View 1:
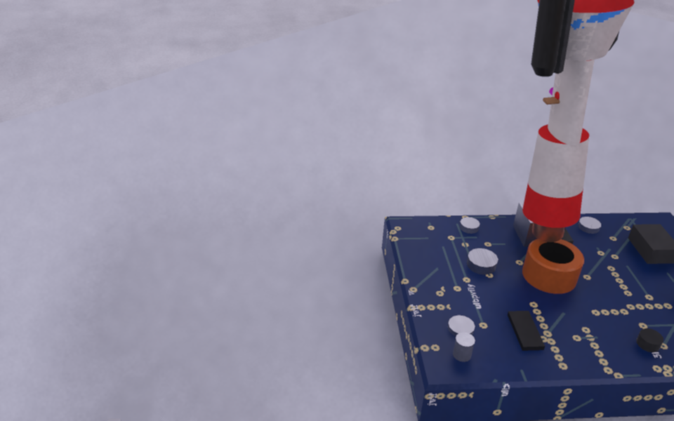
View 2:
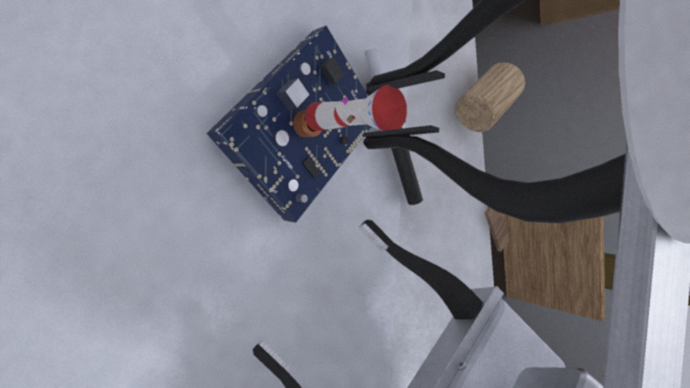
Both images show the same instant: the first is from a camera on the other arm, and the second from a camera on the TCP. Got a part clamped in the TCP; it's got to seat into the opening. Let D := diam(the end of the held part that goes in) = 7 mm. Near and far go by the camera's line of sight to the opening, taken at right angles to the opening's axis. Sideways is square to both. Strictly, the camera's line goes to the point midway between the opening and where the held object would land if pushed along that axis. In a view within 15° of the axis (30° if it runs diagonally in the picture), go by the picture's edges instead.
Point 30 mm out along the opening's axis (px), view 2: (357, 118)
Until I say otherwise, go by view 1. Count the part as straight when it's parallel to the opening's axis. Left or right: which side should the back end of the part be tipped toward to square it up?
Right
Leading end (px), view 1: (547, 233)
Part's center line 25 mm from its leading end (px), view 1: (562, 137)
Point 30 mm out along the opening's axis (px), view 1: (591, 138)
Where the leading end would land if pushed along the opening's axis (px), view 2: (306, 117)
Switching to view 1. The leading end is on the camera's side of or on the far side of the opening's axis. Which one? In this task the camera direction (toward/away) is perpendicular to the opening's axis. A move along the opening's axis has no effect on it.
Far side
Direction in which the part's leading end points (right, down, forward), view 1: [0.06, 0.84, 0.54]
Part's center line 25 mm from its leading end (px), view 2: (342, 114)
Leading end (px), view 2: (310, 117)
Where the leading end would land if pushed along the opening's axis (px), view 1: (545, 241)
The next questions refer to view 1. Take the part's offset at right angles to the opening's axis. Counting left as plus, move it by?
-3.1 mm
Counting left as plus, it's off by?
3.1 mm
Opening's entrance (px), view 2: (313, 123)
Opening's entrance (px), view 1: (556, 252)
